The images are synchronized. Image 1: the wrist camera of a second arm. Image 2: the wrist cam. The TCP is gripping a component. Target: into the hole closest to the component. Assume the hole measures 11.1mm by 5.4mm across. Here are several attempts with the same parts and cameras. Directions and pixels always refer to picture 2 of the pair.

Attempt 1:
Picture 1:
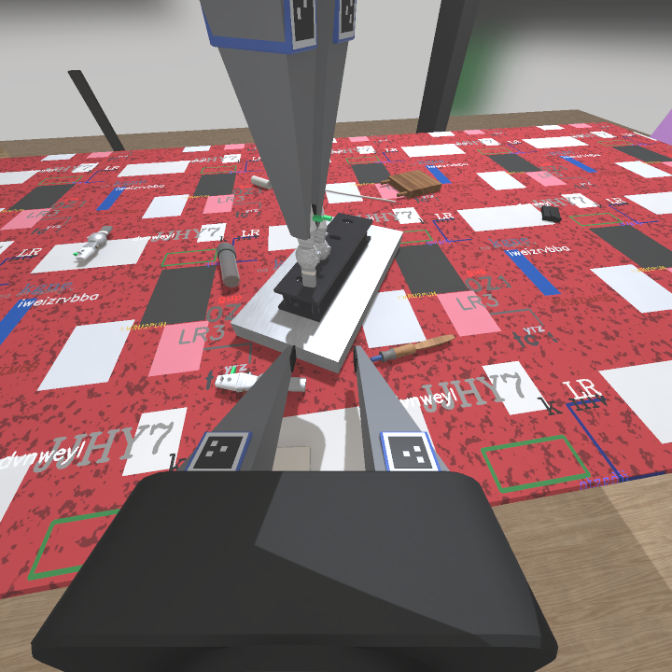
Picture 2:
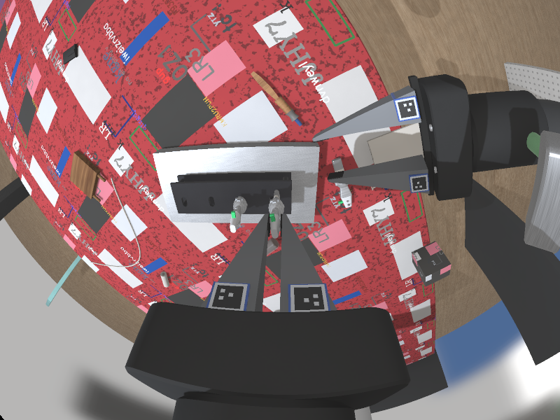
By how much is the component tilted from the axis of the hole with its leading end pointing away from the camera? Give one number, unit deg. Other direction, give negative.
2

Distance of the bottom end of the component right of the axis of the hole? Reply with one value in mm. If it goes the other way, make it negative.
3.6

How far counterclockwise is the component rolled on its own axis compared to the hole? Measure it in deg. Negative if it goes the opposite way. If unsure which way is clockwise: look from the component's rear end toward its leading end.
10

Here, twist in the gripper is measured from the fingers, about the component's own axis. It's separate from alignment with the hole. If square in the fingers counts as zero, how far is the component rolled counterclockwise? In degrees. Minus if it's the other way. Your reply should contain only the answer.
10

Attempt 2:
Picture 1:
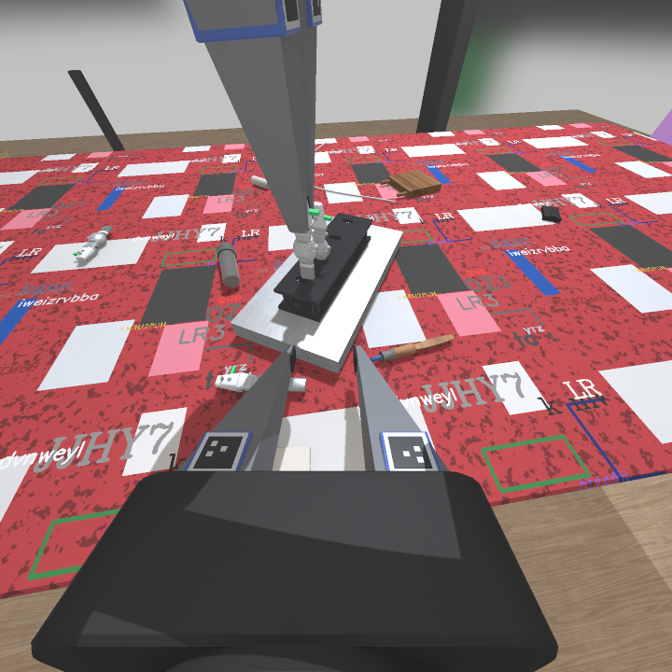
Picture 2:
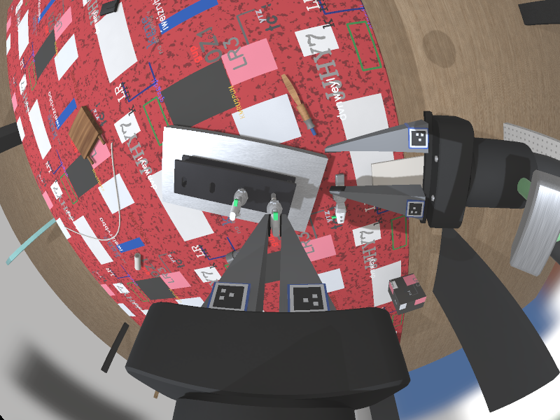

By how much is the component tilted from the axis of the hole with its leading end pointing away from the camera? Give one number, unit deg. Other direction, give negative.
3

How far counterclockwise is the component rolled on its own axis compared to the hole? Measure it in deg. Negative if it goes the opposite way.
12

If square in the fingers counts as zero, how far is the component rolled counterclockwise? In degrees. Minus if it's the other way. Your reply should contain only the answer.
-1
